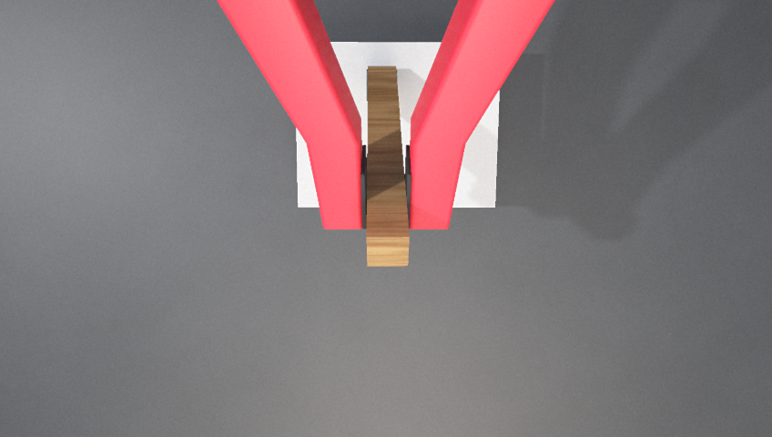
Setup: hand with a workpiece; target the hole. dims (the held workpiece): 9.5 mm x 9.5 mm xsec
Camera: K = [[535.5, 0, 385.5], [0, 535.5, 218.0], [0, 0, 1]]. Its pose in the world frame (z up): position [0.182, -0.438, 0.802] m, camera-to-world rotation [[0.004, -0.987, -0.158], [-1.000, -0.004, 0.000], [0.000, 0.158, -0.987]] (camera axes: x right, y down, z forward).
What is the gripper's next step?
Swing the workpiece's tail end 33.2 deg up in the image, pivoting on its leading end. Shift the workpiece 0.2 cm down in the image. Then slide it straight in.
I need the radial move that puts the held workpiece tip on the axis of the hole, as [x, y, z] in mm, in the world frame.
[-1.9, 0.0, 0.0]
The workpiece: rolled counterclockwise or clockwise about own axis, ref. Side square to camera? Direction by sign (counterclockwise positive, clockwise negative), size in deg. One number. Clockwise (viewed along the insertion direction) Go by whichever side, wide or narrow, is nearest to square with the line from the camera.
-1.8
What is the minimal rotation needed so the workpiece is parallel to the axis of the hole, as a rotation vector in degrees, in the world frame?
[-1, 33, 0]
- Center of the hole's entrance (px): (382, 85)
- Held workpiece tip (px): (381, 79)
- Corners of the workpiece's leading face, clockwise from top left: (367, 66), (396, 65), (395, 91), (368, 91)
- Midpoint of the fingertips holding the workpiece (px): (385, 212)
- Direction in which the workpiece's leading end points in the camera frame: [-0.02, -0.67, 0.74]
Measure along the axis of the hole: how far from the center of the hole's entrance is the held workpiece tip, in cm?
Can't tell exactly when looking along the axis: roughly 0 to 1.7 cm. A side view would help.
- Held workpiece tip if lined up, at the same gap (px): (381, 84)
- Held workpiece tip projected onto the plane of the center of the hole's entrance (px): (382, 79)
